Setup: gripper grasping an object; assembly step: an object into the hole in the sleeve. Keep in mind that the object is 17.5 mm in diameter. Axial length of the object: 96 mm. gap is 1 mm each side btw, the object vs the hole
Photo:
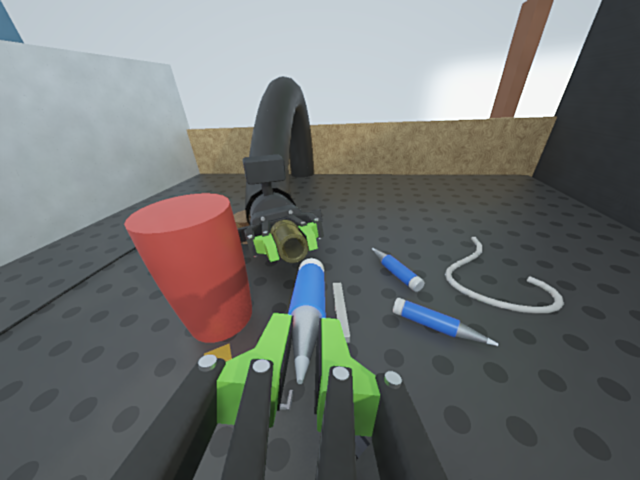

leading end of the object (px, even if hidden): (311, 269)
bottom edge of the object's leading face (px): (311, 279)
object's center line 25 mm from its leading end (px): (310, 285)
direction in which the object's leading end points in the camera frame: [0.00, -0.25, 0.97]
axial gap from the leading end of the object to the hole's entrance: 46 mm
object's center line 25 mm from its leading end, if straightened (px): (322, 286)

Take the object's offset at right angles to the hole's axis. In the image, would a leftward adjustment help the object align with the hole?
Yes

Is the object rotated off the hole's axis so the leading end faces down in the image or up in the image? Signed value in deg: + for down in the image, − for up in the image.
4

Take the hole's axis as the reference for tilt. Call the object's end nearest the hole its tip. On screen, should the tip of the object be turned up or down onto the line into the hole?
up

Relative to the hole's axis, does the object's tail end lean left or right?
left

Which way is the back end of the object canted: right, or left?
It's canted left.
